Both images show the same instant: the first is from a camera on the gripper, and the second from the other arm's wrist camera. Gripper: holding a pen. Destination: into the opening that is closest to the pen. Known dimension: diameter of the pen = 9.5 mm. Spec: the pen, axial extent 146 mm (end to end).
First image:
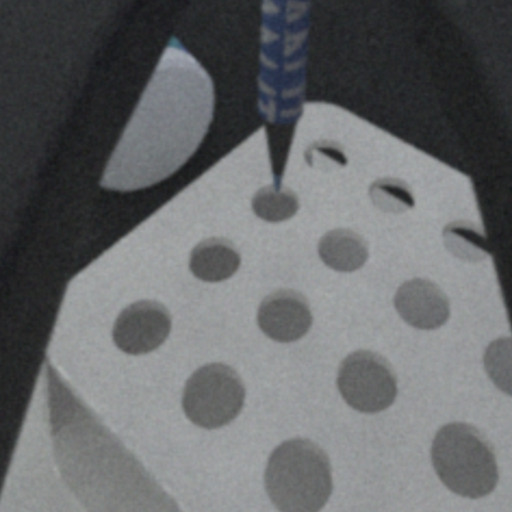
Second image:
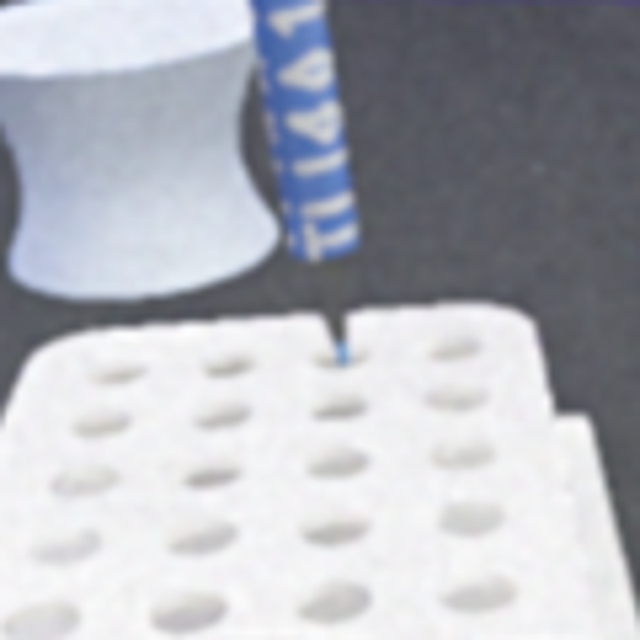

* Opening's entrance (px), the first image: (285, 314)
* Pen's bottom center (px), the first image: (277, 190)
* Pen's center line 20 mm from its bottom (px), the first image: (281, 106)
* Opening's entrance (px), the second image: (332, 602)
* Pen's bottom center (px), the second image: (344, 370)
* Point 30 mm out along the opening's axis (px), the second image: (313, 432)
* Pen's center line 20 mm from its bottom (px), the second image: (323, 240)
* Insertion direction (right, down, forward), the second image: [0.06, 0.84, 0.54]
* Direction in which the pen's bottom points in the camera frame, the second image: [0.12, 0.83, 0.55]
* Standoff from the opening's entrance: 38.9 mm
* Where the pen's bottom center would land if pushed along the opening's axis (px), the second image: (367, 594)
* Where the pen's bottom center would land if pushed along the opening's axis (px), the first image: (274, 336)
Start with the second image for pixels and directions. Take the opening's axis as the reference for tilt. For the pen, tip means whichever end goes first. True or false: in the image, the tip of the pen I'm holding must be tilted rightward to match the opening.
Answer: False
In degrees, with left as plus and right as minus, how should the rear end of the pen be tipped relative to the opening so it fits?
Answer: -3°
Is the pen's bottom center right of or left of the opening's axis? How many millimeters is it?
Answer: Right, 5.5 mm
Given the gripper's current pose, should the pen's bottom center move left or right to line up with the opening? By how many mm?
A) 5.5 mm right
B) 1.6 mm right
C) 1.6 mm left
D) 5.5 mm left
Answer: D
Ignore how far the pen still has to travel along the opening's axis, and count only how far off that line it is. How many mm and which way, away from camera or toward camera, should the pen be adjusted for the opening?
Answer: 1.1 mm toward the camera.
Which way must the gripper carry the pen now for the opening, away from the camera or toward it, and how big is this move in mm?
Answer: Toward the camera, 1.1 mm.
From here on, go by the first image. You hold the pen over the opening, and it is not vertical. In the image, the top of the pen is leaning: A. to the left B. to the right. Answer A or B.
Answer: B
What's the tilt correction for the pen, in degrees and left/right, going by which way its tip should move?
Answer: 2° right
